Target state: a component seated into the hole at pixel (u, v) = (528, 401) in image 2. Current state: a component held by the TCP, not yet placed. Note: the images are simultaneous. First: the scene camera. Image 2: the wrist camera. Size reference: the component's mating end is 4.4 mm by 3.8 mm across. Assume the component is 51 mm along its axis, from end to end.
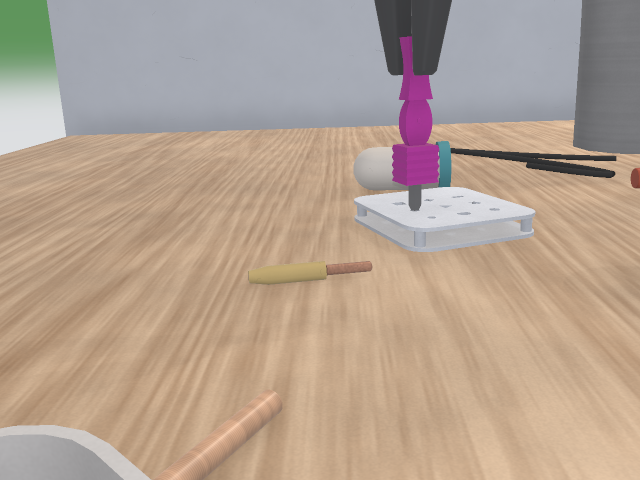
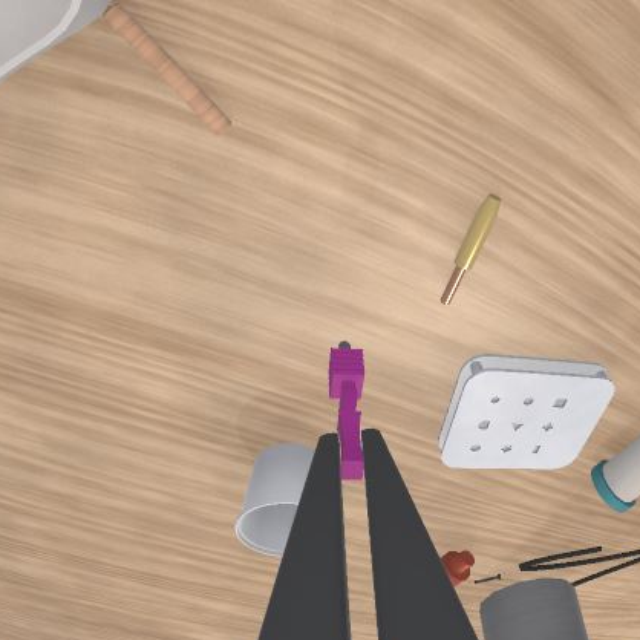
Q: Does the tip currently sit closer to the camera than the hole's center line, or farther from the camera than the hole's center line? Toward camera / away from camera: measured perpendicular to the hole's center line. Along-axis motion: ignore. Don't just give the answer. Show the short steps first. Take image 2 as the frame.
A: Image 2: tip at (344, 343), hole at (528, 401)
Image 1: tip at (414, 209), hole at (414, 210)
Let g be the gap along the axis, d the offset away from image 2's camera, and s the offset to the right in image 2
s ≈ -61.6 mm
In image 2 it looks -37.3 mm out along the axis: 0.76 g + 0.64 d + 0.1 s = -37.3
In image 1 it looks 0.1 mm out along the axis: 0.97 g + 0.18 d + 0.14 s = 0.1
Solving: g = 23.1 mm, d = -76.1 mm
So: Closer
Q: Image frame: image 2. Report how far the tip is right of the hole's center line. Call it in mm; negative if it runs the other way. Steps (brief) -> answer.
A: Tip at (344, 343), hole at (528, 401)
Gap along the axis ≈ 23.3 mm
Pushed straight in, it lands at (341, 301)
Its miss has a component of 156.1 px left
Scale that way ≈ 2.53 px/mm
Offset = 156.1 / 2.53 = 61.7 mm
So: -61.7
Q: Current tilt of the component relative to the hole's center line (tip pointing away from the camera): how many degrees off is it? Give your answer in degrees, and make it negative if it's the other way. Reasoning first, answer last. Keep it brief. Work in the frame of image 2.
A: Tip at (344, 343)
50 mm back along its center line: (351, 466)
If it were straight, that would be at (351, 466)
The difference has a component of 0.0 px closer to the camera
At about 2.43 px/mm, that's 0.0 / 2.43 = 0.0 mm
Its back end leans asin(0.0 / 50) = 0° that way
So: 0
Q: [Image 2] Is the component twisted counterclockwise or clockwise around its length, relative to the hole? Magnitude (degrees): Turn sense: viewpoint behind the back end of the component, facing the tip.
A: Can't tell exactly from this view: probably between 19° clockwise and 18° counterclockwise. A closer look or another angle would help.
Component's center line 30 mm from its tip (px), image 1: (415, 111)
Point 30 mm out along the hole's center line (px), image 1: (415, 146)
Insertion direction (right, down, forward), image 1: [0.03, 0.96, 0.27]
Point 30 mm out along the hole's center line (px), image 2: (546, 454)
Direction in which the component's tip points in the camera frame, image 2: [-0.08, -0.77, 0.64]
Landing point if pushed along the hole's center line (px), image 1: (414, 280)
